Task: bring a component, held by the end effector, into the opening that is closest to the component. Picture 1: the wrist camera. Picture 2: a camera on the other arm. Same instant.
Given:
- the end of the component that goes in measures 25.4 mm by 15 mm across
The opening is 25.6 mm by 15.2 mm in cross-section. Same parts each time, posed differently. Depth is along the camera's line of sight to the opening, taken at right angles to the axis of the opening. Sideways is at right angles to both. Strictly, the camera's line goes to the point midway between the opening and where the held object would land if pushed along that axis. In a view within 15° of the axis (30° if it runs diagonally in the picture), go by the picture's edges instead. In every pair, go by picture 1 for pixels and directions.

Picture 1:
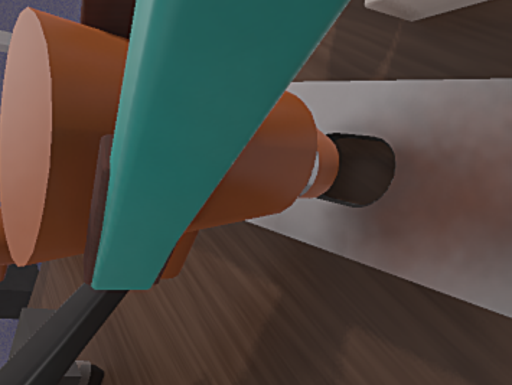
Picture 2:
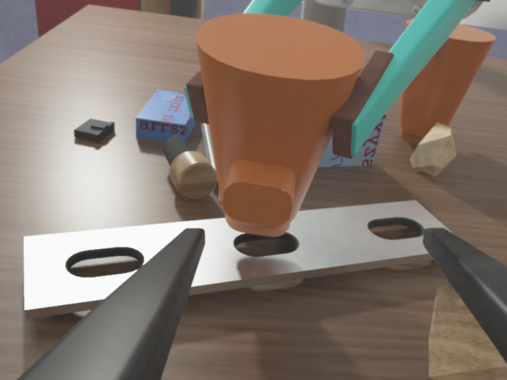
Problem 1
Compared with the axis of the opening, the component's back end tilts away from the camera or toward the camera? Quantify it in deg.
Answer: Away, 2 degrees
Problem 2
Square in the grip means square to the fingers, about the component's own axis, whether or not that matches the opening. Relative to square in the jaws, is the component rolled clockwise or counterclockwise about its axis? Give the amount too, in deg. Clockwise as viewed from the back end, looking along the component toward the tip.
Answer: Counterclockwise, 22 degrees
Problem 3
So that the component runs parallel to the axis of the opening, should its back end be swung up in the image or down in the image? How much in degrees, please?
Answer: Up, 6 degrees
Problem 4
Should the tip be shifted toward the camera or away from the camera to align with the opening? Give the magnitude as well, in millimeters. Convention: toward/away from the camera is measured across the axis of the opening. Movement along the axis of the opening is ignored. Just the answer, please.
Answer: Toward, 4.3 mm
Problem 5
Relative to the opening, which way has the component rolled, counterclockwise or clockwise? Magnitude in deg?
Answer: Clockwise, 25 degrees

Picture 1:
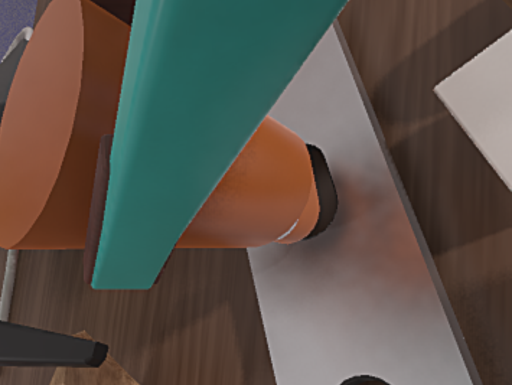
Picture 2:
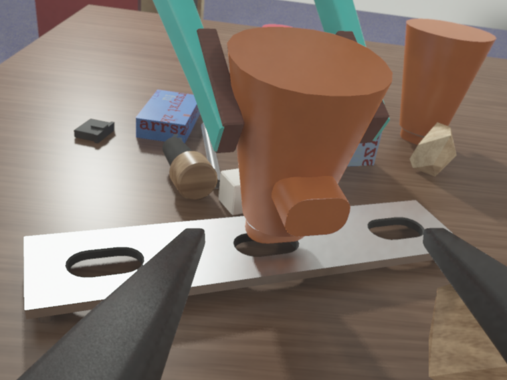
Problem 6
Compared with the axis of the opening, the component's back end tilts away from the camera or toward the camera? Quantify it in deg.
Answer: Away, 6 degrees
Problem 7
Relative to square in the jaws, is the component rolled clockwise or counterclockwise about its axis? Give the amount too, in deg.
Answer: Clockwise, 5 degrees
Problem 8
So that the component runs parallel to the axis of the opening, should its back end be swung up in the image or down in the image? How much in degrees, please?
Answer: Up, 4 degrees
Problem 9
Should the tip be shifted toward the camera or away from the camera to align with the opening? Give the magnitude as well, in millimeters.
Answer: Away, 2.7 mm
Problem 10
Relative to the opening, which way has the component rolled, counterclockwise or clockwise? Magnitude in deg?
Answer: Clockwise, 5 degrees

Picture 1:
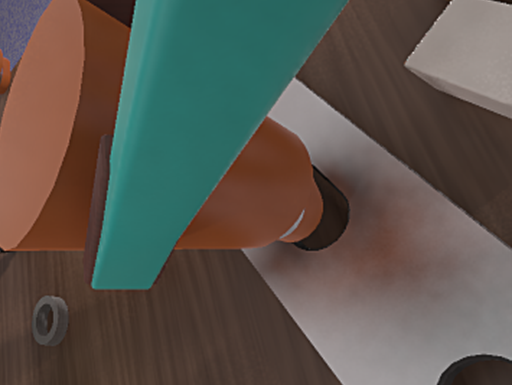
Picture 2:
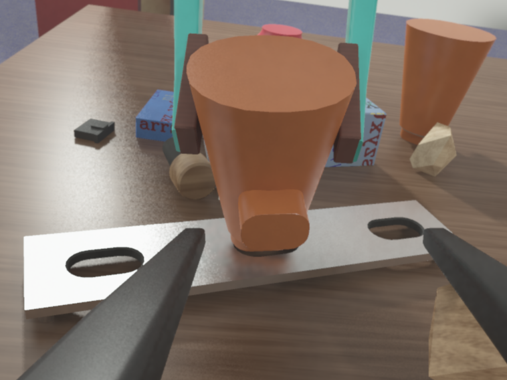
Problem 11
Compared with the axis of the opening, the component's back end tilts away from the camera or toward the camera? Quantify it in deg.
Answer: Away, 10 degrees
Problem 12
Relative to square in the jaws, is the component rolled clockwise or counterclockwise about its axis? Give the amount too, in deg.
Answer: Counterclockwise, 7 degrees
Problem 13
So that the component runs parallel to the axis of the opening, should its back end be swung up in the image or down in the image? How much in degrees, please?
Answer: Up, 4 degrees
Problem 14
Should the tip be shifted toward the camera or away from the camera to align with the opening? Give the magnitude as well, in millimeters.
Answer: Toward, 1.8 mm
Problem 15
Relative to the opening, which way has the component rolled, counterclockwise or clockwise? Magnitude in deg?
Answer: Clockwise, 14 degrees
